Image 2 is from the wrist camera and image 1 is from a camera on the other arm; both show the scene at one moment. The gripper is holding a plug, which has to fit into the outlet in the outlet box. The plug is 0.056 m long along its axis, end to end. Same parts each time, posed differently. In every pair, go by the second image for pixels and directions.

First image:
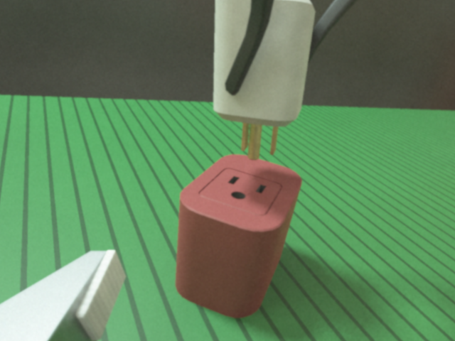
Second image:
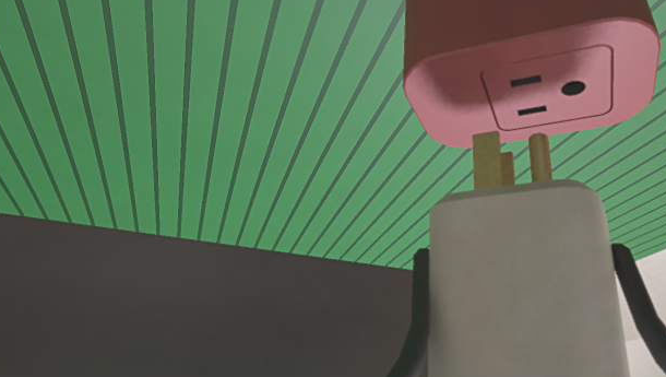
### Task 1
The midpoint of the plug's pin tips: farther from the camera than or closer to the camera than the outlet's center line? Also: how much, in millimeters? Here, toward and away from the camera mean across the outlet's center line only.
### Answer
farther, 0.3 mm

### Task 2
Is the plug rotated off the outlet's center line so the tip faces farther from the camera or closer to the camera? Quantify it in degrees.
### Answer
closer, 7°

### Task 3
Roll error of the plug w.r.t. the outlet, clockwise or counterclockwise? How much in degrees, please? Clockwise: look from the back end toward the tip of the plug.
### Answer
counterclockwise, 6°

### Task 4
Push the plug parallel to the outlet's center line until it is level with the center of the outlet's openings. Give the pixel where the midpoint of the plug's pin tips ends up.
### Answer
(509, 99)

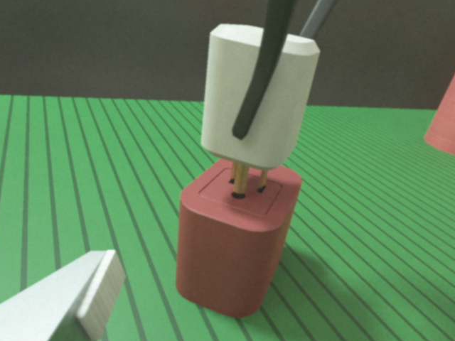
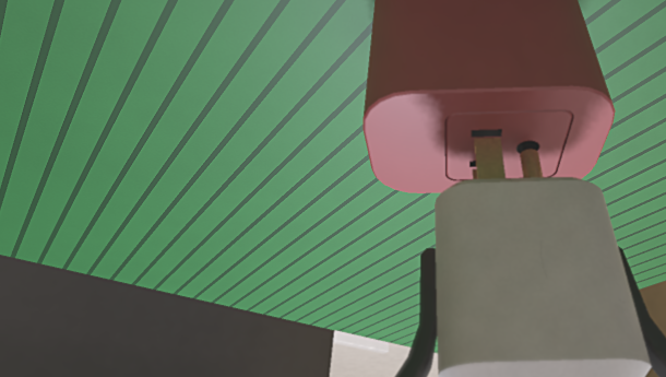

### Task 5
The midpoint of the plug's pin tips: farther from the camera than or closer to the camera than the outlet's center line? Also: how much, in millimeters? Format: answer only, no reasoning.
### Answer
0.0 mm

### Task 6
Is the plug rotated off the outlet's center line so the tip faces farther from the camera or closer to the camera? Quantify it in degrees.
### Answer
0°

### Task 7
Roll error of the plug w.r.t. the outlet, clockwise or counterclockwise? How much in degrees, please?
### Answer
0°

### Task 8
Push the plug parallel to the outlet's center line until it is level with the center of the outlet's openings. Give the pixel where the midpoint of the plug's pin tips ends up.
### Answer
(505, 148)

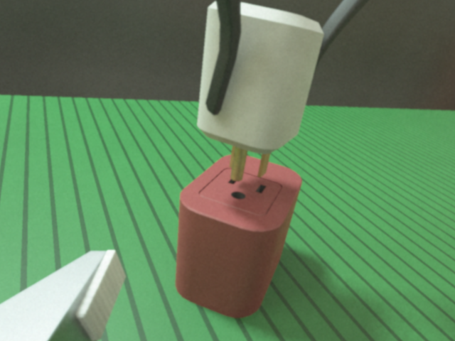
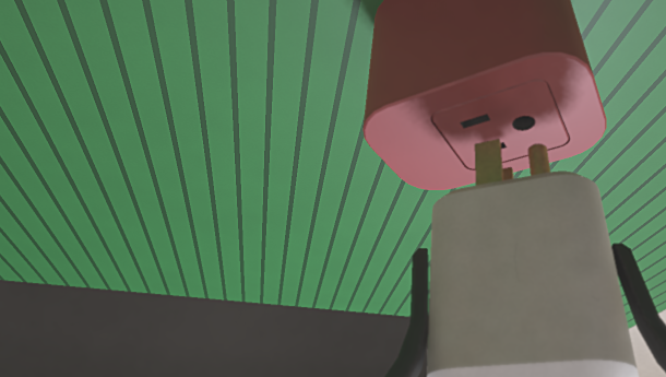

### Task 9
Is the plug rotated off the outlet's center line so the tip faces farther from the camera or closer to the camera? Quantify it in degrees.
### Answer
closer, 1°

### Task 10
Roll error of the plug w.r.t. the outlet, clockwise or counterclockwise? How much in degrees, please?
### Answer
clockwise, 5°

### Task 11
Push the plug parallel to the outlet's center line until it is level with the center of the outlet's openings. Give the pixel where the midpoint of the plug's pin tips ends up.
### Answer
(510, 129)

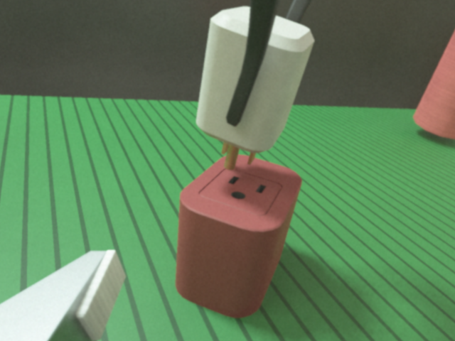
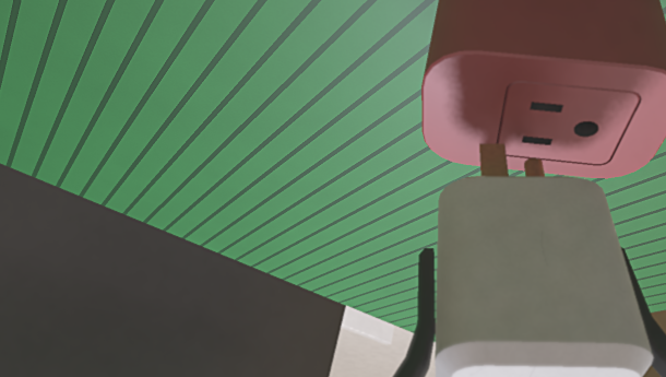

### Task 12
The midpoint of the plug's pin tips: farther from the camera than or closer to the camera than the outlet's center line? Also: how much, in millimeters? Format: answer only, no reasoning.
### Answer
farther, 7.4 mm

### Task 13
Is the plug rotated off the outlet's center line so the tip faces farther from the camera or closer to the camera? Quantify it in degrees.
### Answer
farther, 6°

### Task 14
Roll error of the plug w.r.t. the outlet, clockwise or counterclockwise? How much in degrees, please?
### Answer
counterclockwise, 2°

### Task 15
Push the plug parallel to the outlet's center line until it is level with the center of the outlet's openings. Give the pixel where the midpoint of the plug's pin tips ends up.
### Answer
(510, 146)
